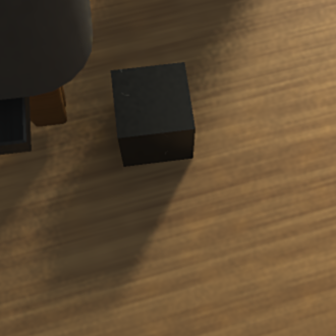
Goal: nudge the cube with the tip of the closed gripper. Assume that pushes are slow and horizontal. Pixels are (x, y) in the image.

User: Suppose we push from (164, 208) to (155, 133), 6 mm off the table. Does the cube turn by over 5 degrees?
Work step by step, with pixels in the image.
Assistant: In the image, it goes mostly up.
The center of mass is at (153, 116). Projected to the push's height, it's at (153, 124).
The push's line passes through the center of mass.
Pushing up, through the center of mass, slides it with almost no turn.
Answer: No
